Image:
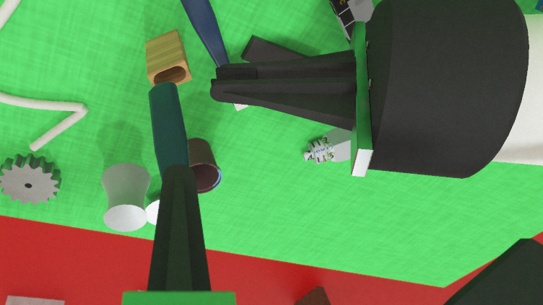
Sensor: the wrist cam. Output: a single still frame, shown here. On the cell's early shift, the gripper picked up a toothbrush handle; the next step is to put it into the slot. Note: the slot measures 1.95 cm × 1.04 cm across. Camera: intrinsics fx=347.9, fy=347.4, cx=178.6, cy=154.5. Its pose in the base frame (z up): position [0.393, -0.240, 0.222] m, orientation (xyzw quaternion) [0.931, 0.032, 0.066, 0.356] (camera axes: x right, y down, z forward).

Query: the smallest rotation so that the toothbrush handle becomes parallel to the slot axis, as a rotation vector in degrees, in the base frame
[-6, -2, 0]
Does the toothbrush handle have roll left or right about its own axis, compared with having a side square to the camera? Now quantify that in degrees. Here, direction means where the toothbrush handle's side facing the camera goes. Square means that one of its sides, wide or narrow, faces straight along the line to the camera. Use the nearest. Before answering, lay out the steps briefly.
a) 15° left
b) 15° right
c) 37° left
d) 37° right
Across its leading end, its midline runs from (153, 89) to (169, 83)
Square to the camera, that would run from (153, 87) to (170, 84)
So it's rolled about 15° left
So: a
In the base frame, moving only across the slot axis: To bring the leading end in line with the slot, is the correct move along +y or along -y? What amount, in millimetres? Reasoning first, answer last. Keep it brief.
Move right ≈ 5.1 mm, along [0.98, 0.21, 0.00]
Move to the far side ≈ 4.3 mm, along [0.21, -0.98, 0.00]
y: 5.1 × 0.21 + 4.3 × -0.98 = -3.1 mm
So: -y, 3.1 mm
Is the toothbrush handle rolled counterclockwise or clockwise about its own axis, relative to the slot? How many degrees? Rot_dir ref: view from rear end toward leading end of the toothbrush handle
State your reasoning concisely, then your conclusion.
Across its leading end, its midline runs from (153, 89) to (169, 83)
Matched to the slot, that would run from (153, 89) to (169, 82)
So it's rolled about 1° clockwise
So: clockwise, 1°
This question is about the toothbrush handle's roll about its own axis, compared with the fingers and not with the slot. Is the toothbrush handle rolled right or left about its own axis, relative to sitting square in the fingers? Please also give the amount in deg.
left, 21°
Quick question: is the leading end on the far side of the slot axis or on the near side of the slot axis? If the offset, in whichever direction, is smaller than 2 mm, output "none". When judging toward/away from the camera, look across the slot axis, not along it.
near side
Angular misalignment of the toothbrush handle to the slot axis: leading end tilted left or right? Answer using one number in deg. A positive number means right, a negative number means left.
-1
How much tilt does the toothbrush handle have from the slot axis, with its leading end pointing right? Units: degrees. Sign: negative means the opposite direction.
-1
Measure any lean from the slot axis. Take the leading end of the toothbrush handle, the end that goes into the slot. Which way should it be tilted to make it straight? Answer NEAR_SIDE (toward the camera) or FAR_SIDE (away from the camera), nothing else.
FAR_SIDE
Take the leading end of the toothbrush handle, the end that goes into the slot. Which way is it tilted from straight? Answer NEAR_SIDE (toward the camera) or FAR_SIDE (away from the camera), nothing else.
NEAR_SIDE
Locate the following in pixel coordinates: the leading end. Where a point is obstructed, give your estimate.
(161, 86)
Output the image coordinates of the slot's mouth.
(169, 77)
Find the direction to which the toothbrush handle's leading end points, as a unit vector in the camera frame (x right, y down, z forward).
[-0.13, -0.74, 0.66]
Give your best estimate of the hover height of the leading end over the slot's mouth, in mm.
15.8 mm
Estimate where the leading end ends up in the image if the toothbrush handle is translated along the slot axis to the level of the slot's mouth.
(160, 71)
